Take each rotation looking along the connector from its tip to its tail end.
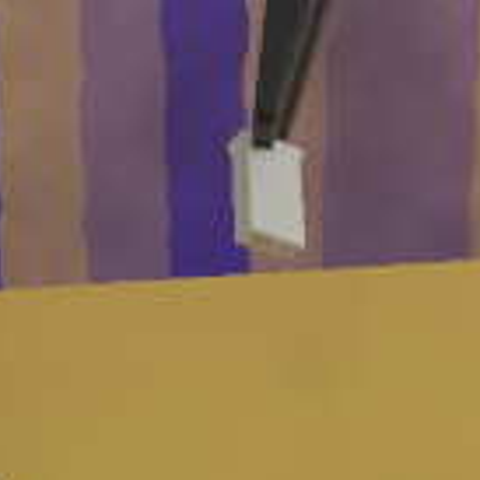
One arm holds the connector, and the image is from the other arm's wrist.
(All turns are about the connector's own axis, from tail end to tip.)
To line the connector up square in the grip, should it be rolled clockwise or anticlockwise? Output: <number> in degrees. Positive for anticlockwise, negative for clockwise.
31
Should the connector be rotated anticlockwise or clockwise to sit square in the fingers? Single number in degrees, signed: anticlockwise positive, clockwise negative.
31
